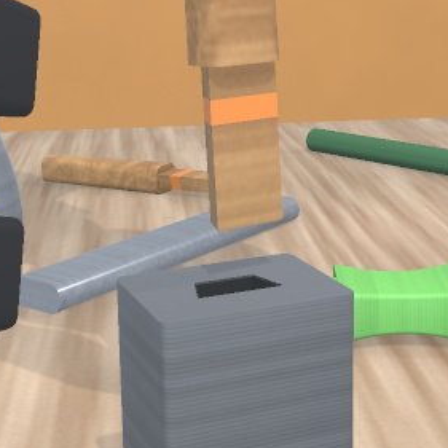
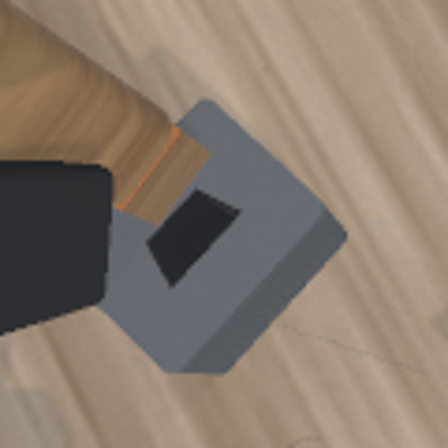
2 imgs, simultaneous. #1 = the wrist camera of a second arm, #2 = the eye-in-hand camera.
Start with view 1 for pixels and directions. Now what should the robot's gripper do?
Swing the grasped object's rear end 2° to the right, pivoting on its tip. Turn it 7° clockwise, as seen from its rear end. Shift the grasped object 1.2 mm to the left and 4.2 mm nearer to the camera. Then slide it straight in.
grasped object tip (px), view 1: (242, 223)
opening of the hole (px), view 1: (232, 285)
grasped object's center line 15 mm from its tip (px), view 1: (234, 87)
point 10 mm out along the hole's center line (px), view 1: (230, 194)
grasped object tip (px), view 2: (170, 178)
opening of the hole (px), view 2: (188, 232)
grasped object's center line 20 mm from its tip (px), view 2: (104, 140)
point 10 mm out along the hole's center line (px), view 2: (165, 220)
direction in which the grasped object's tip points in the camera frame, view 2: [0.10, 0.25, 0.96]
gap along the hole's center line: 5.7 mm
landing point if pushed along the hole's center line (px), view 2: (183, 187)
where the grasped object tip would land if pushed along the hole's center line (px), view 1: (243, 272)
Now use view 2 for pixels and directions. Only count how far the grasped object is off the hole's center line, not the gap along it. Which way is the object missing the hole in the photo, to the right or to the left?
It's missing it to the left.
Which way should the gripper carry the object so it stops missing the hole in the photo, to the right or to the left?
It should carry it to the right.
